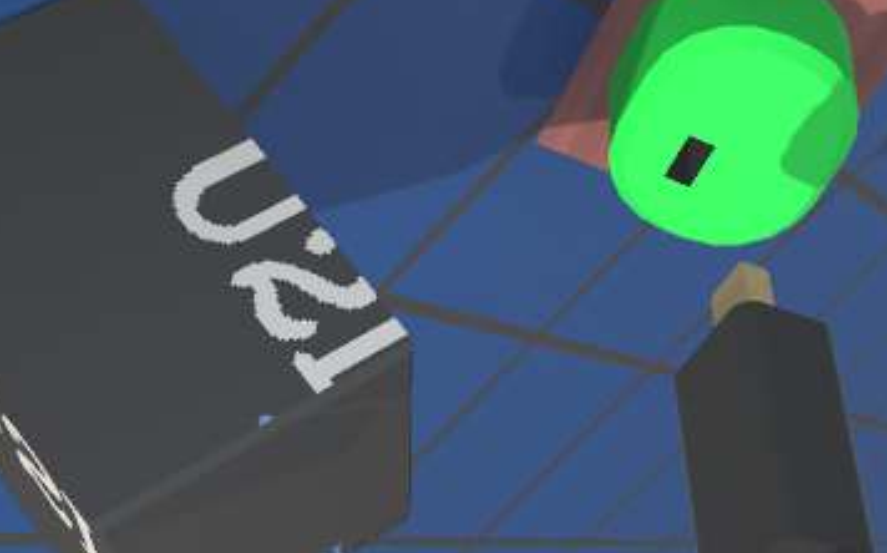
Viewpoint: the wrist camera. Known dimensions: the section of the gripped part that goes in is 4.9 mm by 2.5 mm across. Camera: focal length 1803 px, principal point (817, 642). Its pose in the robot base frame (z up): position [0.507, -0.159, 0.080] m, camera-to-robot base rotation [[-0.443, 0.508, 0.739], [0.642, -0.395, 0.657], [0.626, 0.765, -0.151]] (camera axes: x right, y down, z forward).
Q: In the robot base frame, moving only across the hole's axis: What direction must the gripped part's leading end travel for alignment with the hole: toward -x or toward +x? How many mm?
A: 6 mm +x
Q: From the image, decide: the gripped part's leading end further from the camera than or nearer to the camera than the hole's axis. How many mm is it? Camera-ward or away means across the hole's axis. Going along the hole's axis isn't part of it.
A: 5 mm nearer
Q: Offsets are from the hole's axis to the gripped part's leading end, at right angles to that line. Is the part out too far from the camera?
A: No
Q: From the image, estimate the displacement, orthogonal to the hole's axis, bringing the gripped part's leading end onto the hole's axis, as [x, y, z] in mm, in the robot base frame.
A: [6.0, -1.1, -0.5]
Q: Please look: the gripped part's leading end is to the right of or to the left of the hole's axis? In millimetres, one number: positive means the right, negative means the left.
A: +4
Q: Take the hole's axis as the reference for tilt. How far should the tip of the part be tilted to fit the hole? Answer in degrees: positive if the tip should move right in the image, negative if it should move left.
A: +4.8°
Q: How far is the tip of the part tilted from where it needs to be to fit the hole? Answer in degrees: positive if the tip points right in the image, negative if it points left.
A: -4.8°
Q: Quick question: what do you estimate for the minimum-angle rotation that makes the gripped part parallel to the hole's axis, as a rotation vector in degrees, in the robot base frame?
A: [7, -3, -2]
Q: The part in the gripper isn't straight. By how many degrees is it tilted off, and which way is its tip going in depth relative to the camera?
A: 6.1°, tip toward the camera
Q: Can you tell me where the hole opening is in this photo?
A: (689, 161)
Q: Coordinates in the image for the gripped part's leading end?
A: (738, 281)
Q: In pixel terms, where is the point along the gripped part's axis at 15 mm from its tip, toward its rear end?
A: (763, 426)
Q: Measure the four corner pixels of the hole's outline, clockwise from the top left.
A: (689, 135), (716, 146), (689, 187), (663, 176)
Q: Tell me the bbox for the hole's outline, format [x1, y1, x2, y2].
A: [663, 135, 716, 187]
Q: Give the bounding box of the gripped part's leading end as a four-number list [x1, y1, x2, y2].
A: [713, 260, 763, 301]
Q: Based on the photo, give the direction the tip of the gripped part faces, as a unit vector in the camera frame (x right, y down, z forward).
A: [-0.15, -0.85, 0.50]
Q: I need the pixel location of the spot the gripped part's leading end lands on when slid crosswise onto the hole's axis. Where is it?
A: (696, 327)
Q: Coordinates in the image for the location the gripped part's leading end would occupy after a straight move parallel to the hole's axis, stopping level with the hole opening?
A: (728, 114)
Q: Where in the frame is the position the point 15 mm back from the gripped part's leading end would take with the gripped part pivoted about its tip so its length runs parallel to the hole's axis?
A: (746, 414)
